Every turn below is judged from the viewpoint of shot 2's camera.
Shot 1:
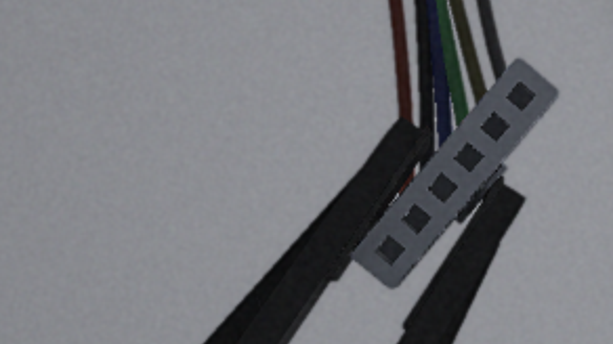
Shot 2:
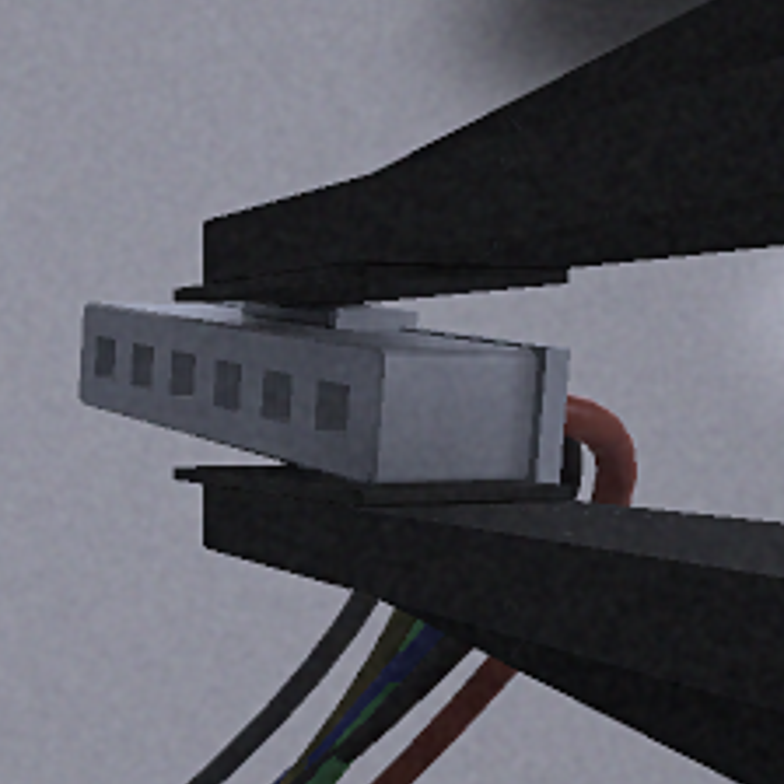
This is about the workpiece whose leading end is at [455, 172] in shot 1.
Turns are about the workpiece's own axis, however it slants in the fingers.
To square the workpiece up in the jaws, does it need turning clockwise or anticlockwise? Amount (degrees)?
7° anticlockwise
